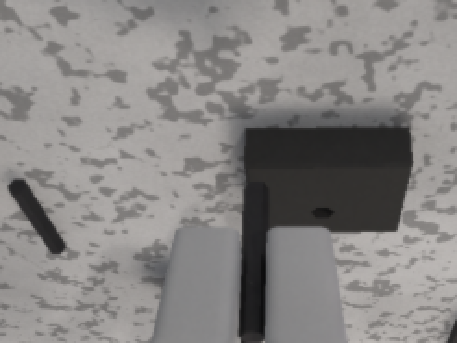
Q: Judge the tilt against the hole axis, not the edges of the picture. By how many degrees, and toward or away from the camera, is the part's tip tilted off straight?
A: 9.5 degrees, away from the camera.
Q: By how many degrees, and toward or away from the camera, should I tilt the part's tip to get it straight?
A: 9.5 degrees, toward the camera.
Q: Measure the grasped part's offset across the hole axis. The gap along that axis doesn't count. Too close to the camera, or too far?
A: Too close.
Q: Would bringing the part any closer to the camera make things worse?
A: Yes
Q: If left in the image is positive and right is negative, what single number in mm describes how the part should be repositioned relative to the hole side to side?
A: -13 mm
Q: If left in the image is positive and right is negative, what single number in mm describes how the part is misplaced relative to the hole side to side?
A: +13 mm
